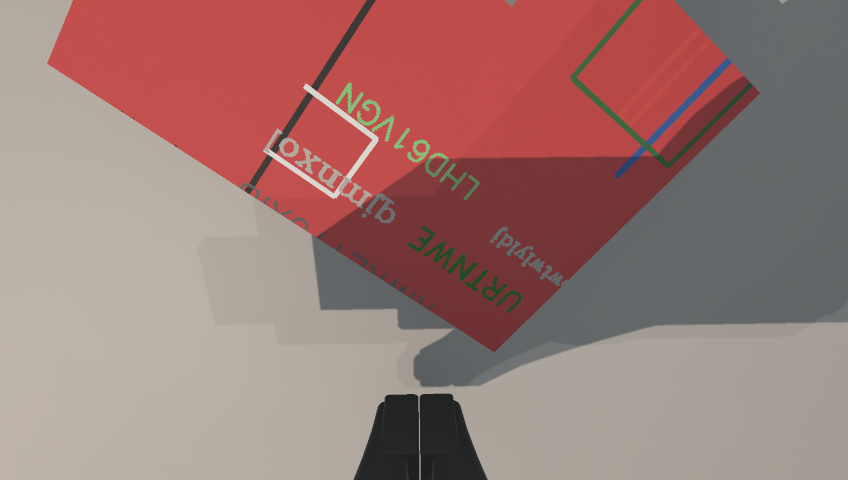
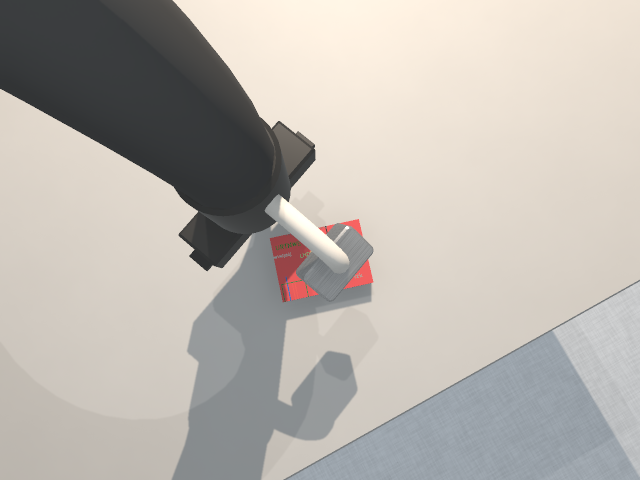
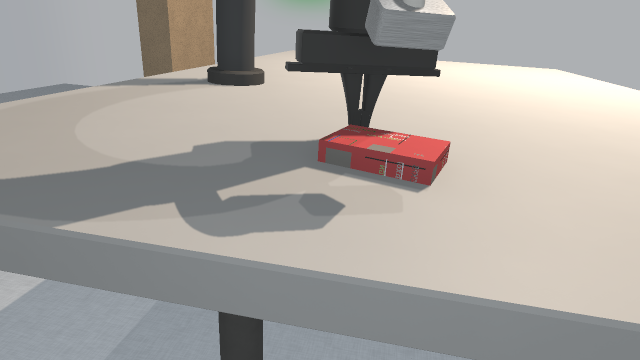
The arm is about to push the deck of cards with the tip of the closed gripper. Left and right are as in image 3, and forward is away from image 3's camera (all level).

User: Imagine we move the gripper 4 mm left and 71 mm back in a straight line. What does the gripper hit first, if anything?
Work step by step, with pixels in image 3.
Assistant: Path of the gripper's tip: (358, 126) to (361, 149)
Height above the table: 9 mm to 9 mm
After 19 mm, a finger hits the deck of cards at (352, 124).
Answer: The deck of cards
